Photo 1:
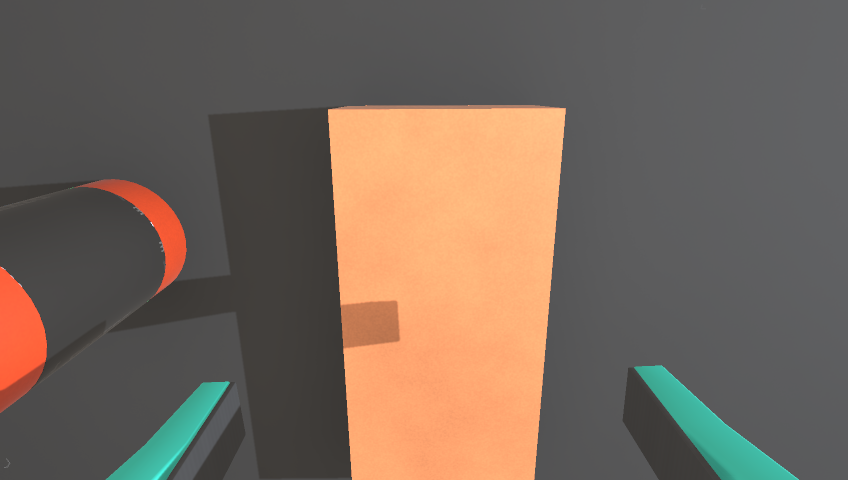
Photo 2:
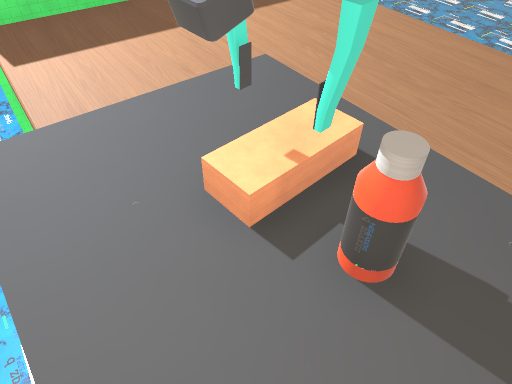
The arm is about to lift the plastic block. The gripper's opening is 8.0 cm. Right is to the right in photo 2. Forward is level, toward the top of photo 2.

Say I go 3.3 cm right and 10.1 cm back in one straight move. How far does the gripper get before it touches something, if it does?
About 5.2 cm
